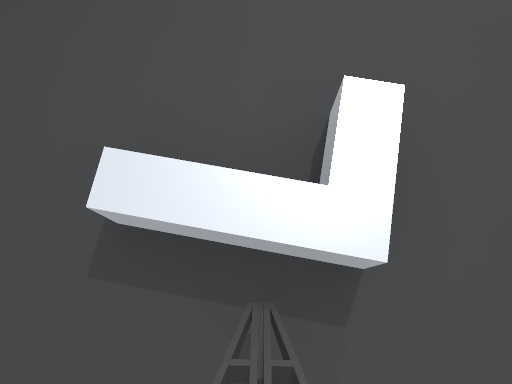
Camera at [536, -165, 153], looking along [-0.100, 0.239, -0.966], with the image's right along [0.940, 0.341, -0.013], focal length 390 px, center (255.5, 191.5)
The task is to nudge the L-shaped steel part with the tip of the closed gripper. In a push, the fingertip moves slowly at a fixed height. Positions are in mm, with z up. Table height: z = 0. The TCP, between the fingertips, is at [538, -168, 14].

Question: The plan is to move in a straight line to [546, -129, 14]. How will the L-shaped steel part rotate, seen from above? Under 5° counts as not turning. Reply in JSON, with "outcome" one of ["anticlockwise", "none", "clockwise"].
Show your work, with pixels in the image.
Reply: The push goes from [261, 307] to [319, 209].
In the image, it goes mostly up.
The center of mass is at [277, 192].
The push's line passes right of the center of mass.
Pushing up, right of the center of mass, turns it counterclockwise.
Answer: {"outcome": "anticlockwise"}

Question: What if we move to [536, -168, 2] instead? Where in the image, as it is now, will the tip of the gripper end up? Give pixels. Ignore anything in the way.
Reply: [259, 304]
